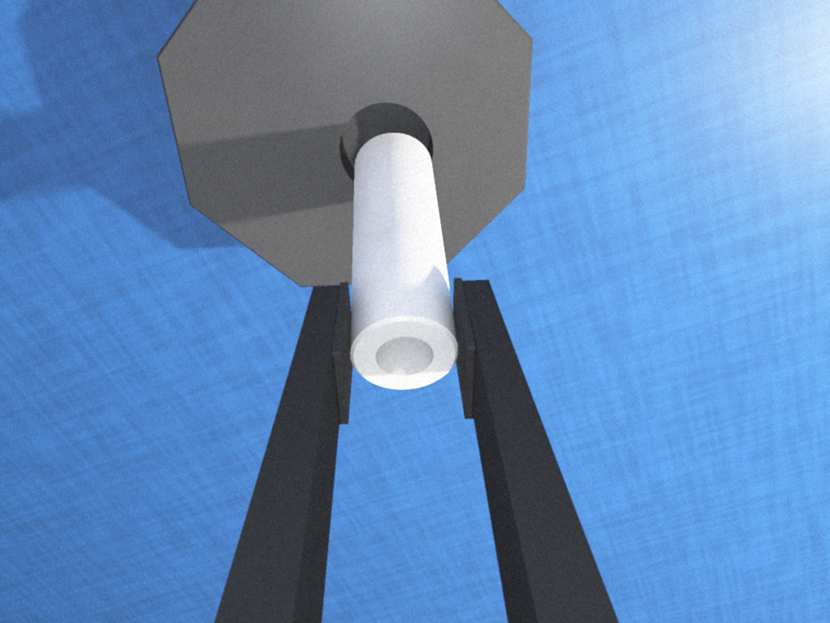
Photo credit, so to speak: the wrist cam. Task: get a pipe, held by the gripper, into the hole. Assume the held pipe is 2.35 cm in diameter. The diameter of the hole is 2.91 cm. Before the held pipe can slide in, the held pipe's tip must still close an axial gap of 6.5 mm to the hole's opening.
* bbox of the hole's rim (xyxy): [339, 102, 433, 195]
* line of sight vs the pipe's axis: 31 deg
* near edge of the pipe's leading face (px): [393, 132]

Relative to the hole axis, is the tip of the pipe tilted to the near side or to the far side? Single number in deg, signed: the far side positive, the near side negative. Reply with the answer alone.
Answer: -14
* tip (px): [393, 168]
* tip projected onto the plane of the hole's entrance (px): [393, 161]
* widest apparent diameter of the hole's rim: 94 px
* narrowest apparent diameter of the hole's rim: 92 px
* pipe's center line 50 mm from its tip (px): [399, 275]
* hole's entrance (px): [386, 150]

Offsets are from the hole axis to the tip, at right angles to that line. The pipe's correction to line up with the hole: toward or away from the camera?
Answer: Toward

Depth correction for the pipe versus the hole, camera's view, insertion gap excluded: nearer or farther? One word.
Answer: nearer

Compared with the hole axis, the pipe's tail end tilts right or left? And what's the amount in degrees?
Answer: right, 1 deg
